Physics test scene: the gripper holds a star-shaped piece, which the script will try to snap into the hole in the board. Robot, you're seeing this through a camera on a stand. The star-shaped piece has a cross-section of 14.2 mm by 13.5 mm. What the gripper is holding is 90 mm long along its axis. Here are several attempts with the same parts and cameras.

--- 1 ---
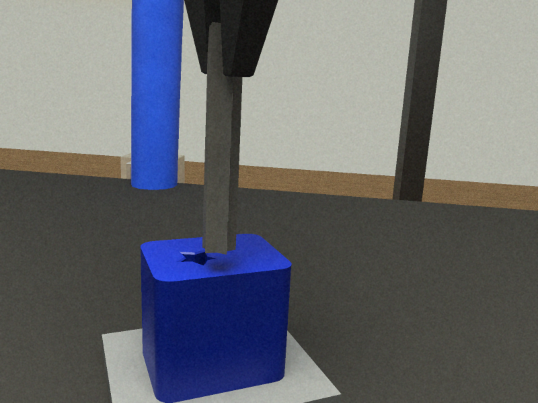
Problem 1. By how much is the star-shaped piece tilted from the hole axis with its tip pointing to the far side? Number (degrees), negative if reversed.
-4
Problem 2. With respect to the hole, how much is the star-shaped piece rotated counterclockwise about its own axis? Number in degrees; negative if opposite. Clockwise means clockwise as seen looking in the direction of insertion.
11
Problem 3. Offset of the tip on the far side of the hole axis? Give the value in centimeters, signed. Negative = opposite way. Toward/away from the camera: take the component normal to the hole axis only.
-1.58
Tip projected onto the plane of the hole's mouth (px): (217, 270)
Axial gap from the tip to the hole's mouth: 0.92 cm

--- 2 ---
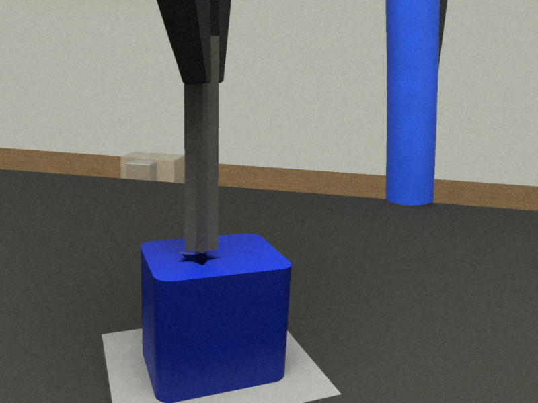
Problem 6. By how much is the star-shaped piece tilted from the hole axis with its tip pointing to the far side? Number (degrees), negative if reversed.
-3
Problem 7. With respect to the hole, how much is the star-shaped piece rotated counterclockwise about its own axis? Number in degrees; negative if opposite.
-11
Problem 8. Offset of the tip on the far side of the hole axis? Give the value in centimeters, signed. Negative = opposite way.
-0.30
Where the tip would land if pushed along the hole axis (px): (201, 259)
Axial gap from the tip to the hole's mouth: 0.53 cm

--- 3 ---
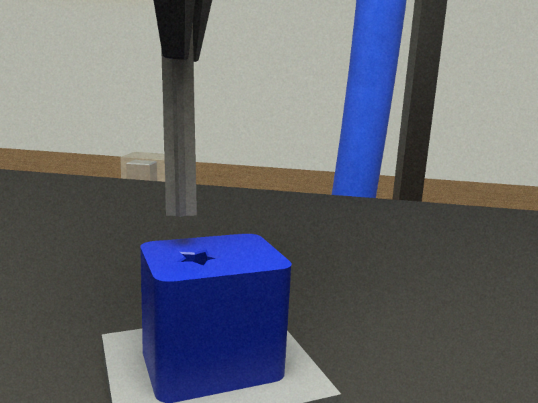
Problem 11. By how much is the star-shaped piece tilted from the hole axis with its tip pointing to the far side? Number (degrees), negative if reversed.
-9
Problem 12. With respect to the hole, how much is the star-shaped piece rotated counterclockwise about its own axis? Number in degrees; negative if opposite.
-20
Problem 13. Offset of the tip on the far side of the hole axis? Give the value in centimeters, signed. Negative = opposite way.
1.50
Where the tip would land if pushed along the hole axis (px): (182, 245)
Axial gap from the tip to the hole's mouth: 1.54 cm

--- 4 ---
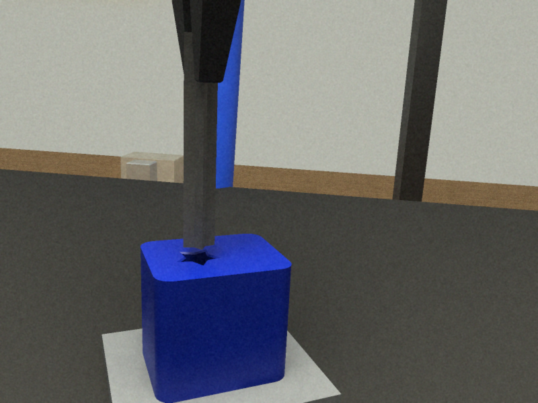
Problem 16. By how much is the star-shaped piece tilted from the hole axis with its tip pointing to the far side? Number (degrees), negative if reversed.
0
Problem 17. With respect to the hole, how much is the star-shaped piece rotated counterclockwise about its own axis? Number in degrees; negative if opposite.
0
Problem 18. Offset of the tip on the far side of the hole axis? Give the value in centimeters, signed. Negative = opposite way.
0.00
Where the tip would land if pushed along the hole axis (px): (197, 257)
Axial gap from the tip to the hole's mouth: 0.60 cm

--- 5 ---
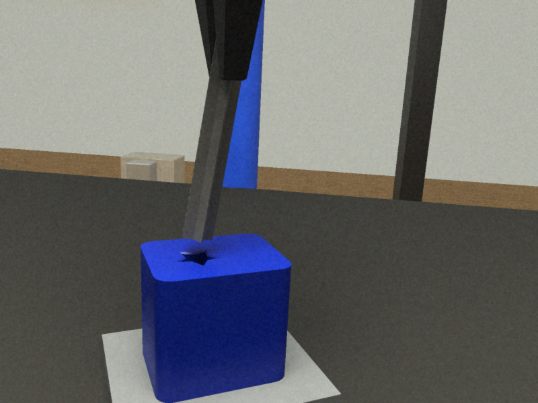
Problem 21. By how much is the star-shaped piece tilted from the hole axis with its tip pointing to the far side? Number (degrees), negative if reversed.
-2
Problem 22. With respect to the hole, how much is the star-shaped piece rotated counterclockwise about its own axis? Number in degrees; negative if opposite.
4
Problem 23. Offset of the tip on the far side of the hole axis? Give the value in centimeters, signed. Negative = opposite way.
0.28
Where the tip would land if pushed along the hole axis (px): (195, 254)
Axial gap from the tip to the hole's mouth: 0.83 cm

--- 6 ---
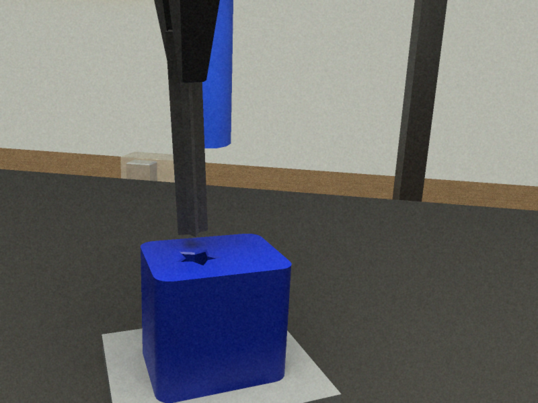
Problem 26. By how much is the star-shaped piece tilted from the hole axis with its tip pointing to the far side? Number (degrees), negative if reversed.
8
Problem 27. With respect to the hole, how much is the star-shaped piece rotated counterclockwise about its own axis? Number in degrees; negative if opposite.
0
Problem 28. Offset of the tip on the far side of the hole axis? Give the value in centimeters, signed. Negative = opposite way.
1.45
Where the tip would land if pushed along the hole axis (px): (191, 246)
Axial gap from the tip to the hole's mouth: 0.77 cm

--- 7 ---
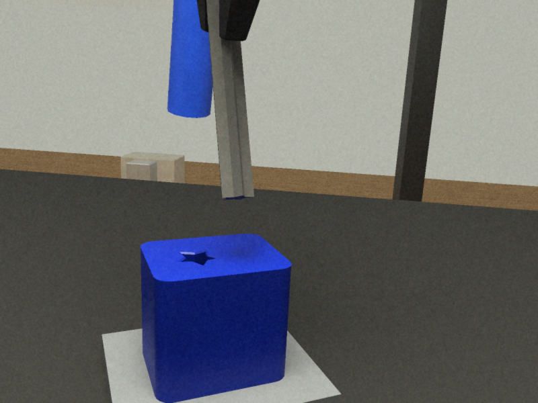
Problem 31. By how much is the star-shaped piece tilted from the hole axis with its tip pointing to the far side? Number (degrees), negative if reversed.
-21
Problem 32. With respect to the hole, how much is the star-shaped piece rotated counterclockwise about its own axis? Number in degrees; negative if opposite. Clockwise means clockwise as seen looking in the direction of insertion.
3
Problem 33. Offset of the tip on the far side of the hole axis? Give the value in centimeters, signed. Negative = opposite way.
-0.89
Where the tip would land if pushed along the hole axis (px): (234, 264)
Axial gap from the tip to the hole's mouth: 3.01 cm

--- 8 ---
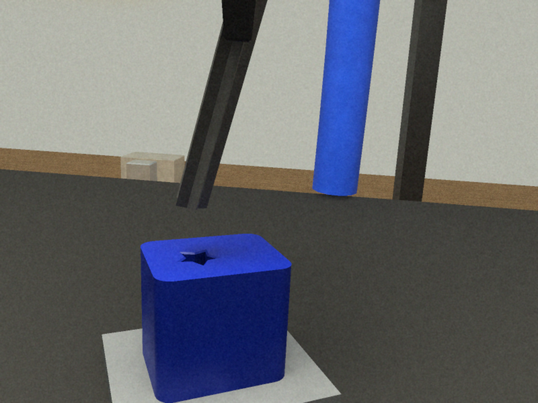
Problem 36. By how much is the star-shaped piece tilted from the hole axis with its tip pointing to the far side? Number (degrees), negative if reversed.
11
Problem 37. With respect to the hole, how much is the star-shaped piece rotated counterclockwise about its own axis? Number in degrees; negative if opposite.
5
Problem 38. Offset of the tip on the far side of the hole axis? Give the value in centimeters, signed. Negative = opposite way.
-0.13
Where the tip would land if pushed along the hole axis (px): (189, 258)
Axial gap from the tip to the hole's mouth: 2.48 cm
